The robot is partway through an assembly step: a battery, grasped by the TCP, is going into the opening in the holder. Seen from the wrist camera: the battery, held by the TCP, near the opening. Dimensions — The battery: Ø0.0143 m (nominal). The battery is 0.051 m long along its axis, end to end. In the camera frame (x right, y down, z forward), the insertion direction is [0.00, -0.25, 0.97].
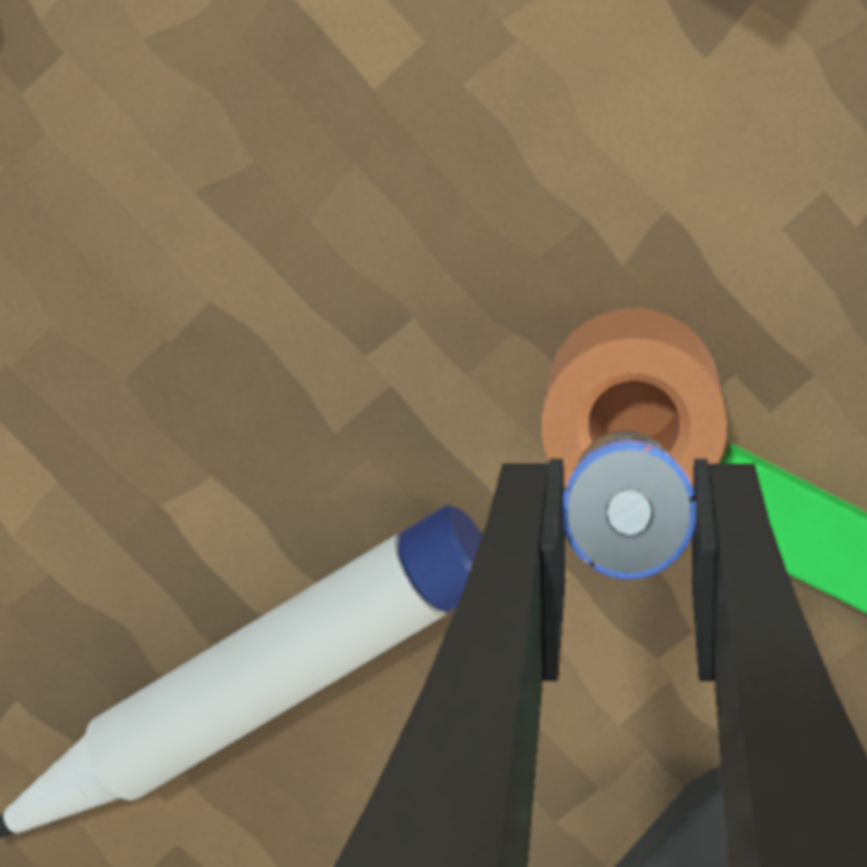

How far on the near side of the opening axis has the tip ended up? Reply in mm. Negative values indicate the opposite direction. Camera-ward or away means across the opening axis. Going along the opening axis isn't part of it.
2.2
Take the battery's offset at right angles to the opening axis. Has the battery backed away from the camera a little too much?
No
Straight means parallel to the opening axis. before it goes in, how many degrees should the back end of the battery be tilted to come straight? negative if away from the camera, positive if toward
-17.1°
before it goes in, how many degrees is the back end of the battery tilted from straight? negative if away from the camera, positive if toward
+17.1°
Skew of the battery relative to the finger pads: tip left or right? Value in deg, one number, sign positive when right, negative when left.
-0.6
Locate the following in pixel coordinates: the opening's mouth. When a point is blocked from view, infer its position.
[634, 427]
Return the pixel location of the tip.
[625, 482]
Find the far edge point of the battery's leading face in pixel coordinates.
[626, 533]
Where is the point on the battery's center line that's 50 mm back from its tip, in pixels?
[629, 511]
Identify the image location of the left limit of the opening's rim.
[587, 428]
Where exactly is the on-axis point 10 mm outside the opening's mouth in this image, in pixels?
[634, 449]
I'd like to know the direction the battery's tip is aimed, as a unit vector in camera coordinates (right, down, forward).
[-0.01, 0.05, 1.00]
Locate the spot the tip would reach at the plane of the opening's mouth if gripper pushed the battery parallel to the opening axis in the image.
[625, 414]
